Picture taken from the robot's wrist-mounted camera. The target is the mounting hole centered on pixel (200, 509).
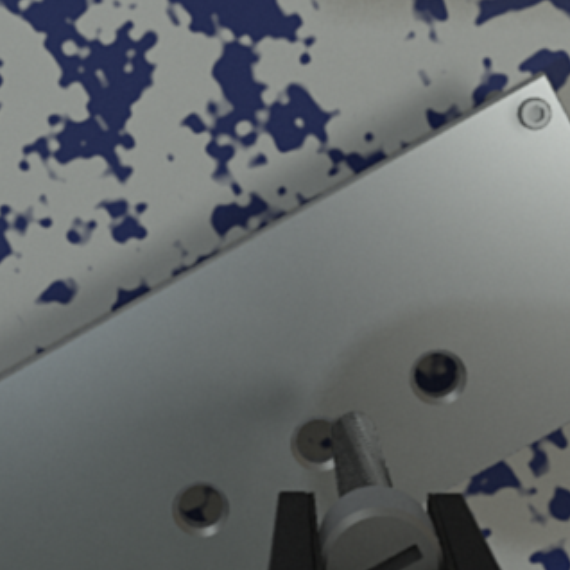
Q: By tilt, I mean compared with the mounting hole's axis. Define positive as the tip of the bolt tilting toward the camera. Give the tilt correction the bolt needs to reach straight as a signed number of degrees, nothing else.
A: 2

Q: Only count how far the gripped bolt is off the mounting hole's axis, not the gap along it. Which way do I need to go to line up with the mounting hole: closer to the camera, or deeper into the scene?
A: Deeper into the scene.

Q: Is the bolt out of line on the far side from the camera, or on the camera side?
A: On the camera side, 22 mm.

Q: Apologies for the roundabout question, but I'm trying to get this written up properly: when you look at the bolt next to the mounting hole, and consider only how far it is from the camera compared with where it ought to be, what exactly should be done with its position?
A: Move it farther from the camera

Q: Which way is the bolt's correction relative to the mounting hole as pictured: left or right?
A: Left

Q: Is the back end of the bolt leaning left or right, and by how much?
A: Left, 2°

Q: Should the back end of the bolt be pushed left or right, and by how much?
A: Right, 2°
